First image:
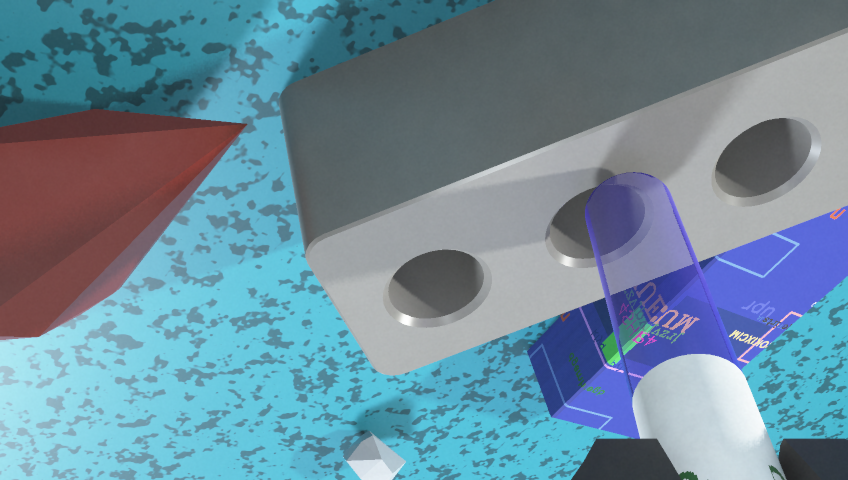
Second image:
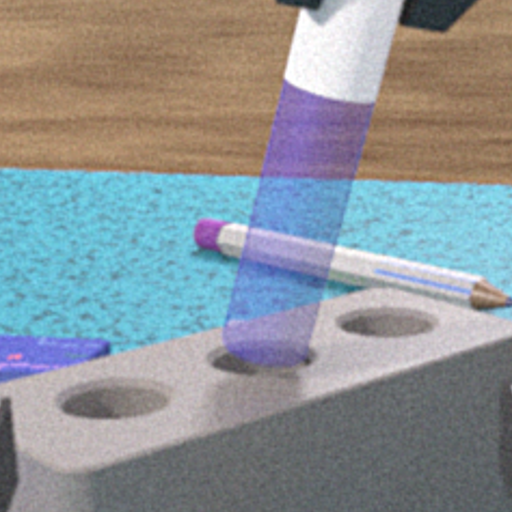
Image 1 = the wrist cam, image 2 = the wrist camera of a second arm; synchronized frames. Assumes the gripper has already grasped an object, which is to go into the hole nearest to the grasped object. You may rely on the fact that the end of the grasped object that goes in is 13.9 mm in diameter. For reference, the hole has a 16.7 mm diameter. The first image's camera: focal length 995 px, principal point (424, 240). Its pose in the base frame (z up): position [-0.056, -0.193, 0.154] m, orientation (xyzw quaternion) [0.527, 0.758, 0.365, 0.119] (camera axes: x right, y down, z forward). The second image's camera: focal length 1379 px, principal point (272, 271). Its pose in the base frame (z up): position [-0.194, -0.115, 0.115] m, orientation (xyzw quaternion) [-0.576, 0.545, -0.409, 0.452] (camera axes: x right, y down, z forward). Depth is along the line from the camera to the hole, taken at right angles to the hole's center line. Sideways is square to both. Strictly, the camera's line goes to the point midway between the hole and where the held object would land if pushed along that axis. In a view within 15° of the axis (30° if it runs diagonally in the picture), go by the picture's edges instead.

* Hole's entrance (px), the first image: (599, 227)
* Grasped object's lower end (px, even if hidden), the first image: (627, 207)
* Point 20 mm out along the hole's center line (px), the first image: (642, 315)
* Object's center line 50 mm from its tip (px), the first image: (700, 430)
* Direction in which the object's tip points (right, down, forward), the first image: [0.00, -0.55, 0.83]
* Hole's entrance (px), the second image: (261, 356)
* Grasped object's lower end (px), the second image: (262, 350)
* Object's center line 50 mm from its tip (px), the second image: (339, 51)
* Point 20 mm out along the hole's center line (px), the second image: (258, 240)
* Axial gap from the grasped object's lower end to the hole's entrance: 3.7 mm
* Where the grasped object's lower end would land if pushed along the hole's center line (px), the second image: (263, 371)
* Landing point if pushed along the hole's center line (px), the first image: (619, 192)
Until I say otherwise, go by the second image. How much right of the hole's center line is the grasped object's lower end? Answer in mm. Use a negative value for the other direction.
0.2
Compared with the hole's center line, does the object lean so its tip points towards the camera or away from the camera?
Away
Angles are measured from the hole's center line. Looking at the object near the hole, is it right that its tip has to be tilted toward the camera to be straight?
Yes
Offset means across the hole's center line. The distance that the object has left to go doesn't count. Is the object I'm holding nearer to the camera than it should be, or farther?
It's nearer than it should be.
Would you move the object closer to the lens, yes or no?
No
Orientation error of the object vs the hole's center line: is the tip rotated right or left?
Left
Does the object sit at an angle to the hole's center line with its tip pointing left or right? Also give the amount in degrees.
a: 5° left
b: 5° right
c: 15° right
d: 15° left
d
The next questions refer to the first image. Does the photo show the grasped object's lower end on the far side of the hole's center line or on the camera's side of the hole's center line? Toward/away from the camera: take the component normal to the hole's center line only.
Camera's side
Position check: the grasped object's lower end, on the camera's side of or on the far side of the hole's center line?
Camera's side
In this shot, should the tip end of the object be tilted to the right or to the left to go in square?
It should be tilted to the left.
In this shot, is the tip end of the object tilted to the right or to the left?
It's tilted to the right.
